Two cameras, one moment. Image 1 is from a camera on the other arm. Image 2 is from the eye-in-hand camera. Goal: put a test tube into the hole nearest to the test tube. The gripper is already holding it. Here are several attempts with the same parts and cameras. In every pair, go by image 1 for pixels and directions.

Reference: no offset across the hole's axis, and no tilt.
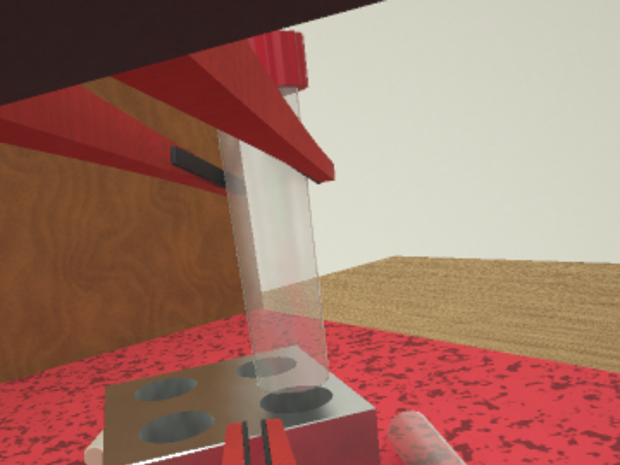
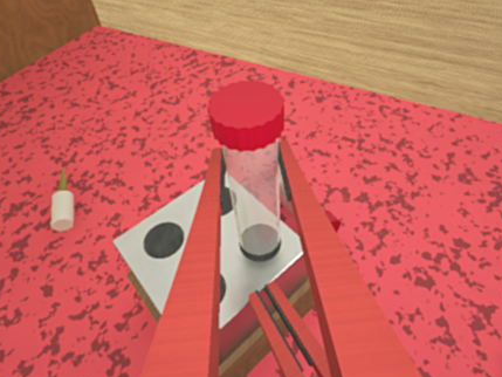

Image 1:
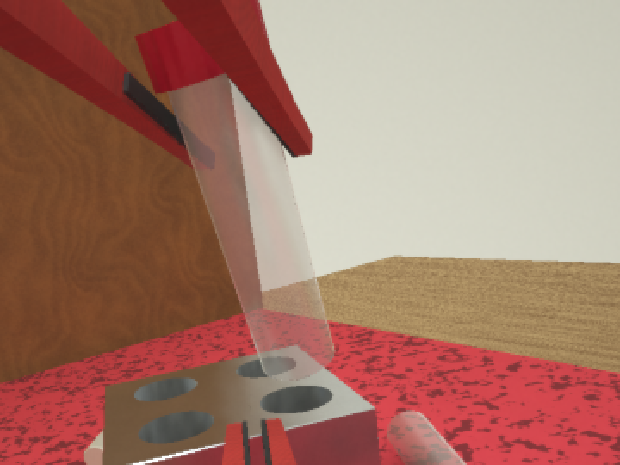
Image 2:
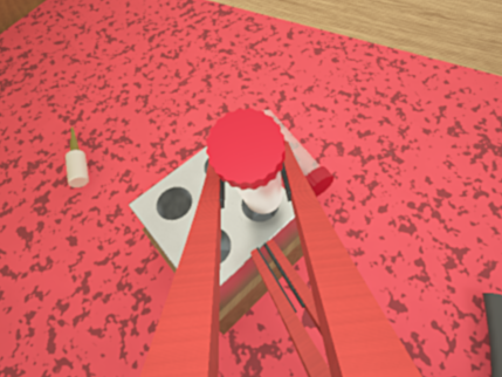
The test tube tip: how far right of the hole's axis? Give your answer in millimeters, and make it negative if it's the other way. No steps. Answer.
+2.7
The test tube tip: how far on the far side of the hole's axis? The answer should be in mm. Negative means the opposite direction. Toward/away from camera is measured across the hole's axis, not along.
-1.4
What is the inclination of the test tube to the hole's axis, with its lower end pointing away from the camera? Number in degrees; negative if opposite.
+14
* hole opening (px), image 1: (295, 398)
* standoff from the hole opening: 13.9 mm

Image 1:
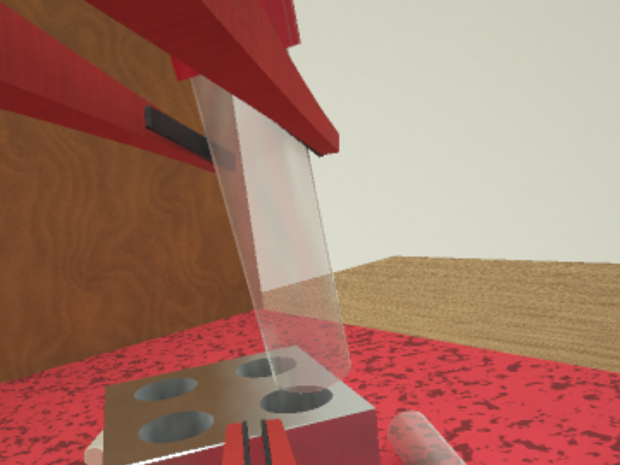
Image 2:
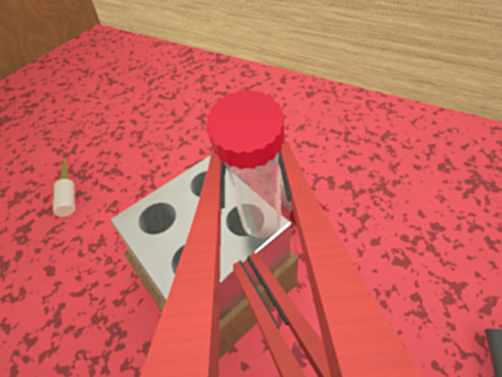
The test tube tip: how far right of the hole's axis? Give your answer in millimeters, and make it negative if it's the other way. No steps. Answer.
+6.5
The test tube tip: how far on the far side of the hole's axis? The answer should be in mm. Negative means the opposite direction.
-12.4
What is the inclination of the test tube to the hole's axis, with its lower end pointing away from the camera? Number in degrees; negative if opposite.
+10
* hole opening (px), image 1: (295, 398)
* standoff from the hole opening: 12.4 mm

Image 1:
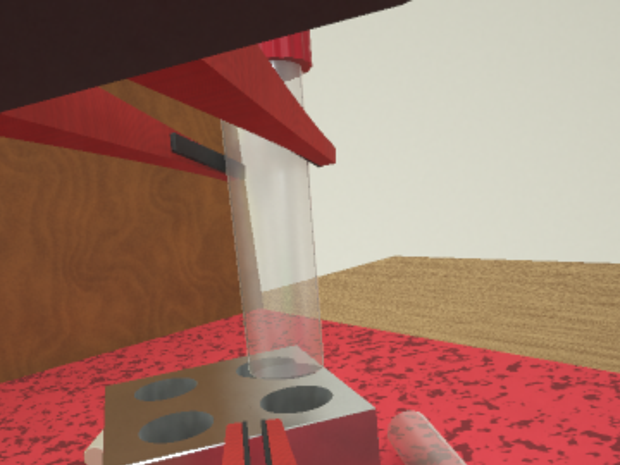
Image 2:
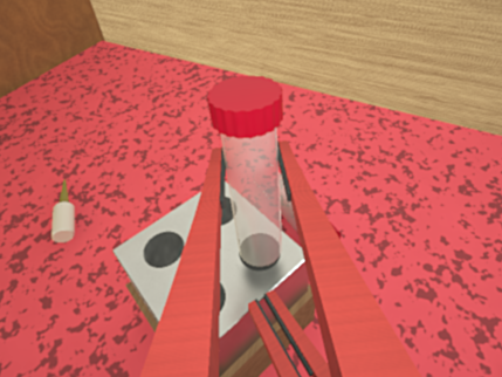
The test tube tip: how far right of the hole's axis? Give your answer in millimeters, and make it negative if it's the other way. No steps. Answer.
-1.7
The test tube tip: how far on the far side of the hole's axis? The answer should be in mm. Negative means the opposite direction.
-5.7
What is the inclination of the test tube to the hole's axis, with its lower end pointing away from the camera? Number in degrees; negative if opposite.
-5
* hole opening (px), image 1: (295, 398)
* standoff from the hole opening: 12.3 mm

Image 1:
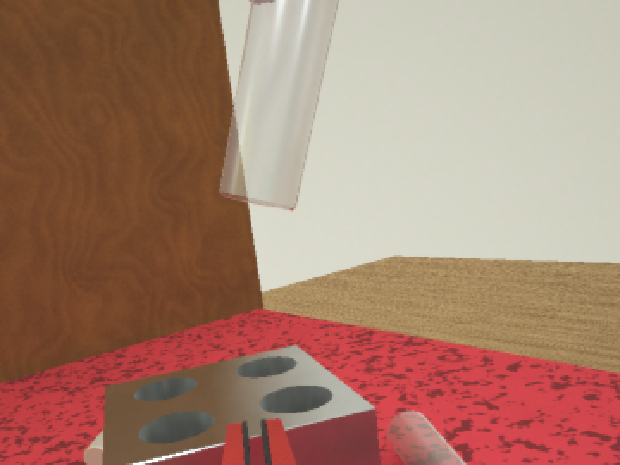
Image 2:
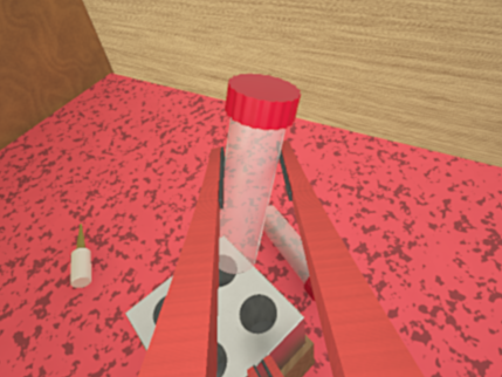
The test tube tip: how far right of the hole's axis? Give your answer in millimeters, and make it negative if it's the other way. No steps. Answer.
-3.7
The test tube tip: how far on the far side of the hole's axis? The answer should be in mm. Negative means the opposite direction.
+6.4
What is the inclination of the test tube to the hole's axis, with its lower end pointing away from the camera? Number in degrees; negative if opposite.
-4
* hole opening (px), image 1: (295, 398)
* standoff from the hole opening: 64.5 mm
